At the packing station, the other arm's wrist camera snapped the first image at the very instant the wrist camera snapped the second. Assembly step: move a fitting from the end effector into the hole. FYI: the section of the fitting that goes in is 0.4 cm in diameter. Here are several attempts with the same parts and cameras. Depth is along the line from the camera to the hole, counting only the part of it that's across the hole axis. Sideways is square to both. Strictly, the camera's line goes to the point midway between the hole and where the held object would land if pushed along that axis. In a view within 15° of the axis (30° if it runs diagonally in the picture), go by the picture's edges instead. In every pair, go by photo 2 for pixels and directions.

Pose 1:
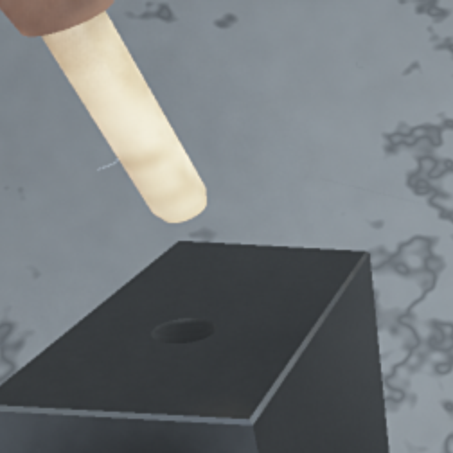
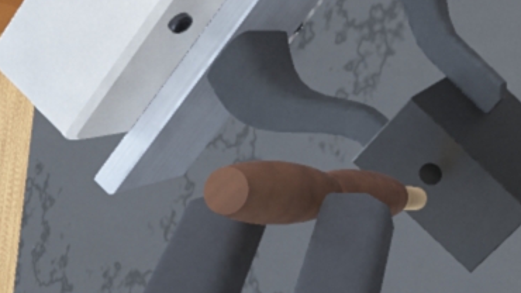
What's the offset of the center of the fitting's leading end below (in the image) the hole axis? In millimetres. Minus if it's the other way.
1.9

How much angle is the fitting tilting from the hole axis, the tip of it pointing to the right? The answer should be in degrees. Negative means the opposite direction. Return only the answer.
1.2

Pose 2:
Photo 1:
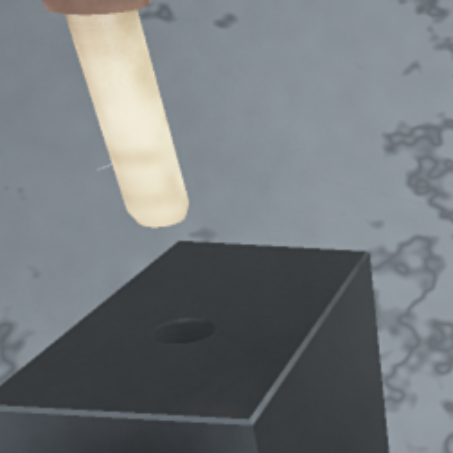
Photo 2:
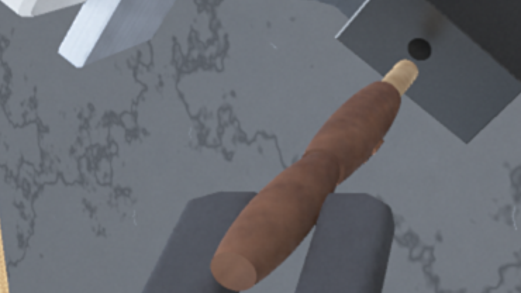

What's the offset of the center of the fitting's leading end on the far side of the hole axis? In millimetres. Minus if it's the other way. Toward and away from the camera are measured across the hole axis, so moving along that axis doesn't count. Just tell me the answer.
0.2

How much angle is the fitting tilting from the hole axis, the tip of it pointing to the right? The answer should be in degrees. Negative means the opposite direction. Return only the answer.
4.3

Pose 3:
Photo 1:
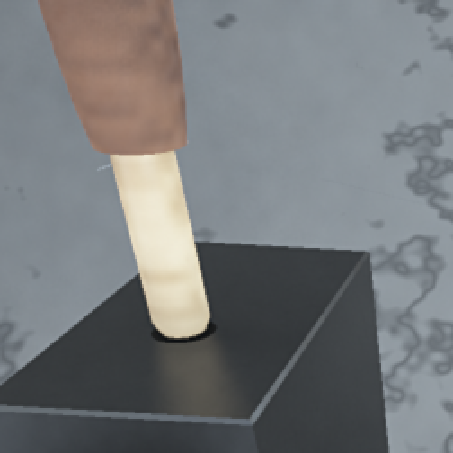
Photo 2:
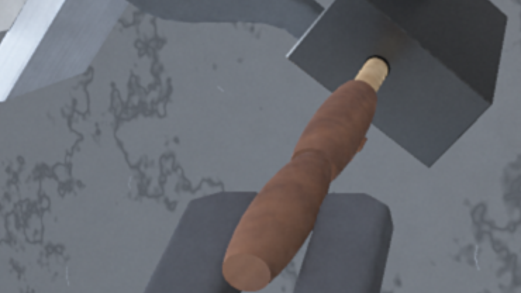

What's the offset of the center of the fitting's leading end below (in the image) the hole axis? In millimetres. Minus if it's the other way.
0.0

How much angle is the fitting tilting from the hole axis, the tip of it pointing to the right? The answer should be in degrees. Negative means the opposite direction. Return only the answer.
0.0

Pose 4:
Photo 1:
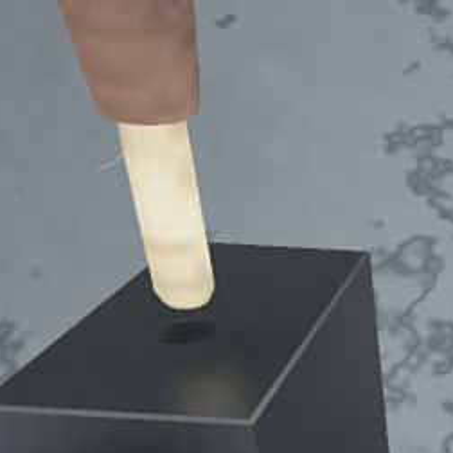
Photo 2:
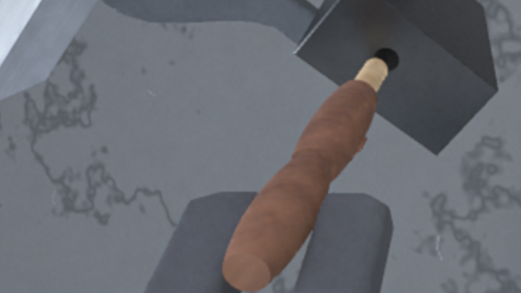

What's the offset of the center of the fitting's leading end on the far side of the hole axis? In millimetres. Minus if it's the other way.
0.7

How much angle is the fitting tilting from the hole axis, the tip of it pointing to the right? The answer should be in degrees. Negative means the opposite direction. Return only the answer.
7.3

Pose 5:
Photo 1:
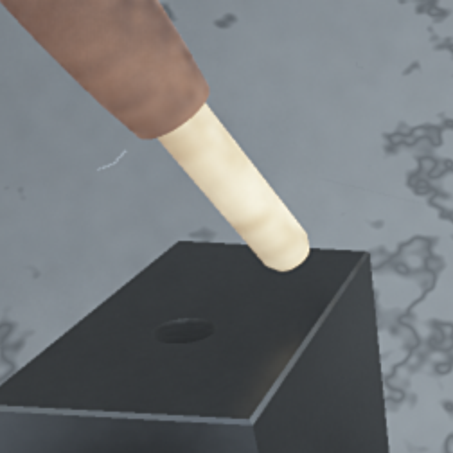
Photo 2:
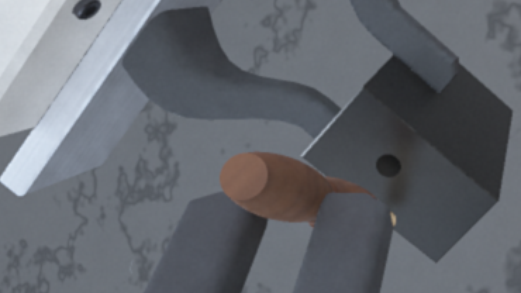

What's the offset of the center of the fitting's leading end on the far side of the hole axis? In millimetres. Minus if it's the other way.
8.1

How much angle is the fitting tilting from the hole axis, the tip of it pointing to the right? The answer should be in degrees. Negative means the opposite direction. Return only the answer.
15.0

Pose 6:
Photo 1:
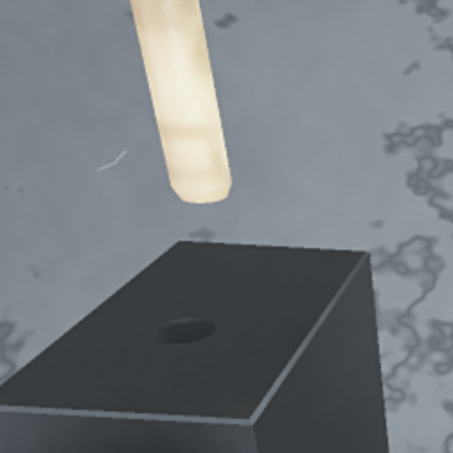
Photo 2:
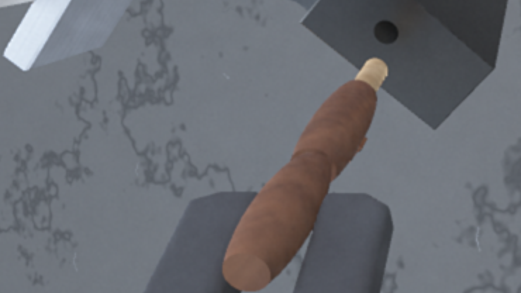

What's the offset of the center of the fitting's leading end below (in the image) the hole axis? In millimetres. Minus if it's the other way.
3.5

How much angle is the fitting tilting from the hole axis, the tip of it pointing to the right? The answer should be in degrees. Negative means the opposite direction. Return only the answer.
0.0
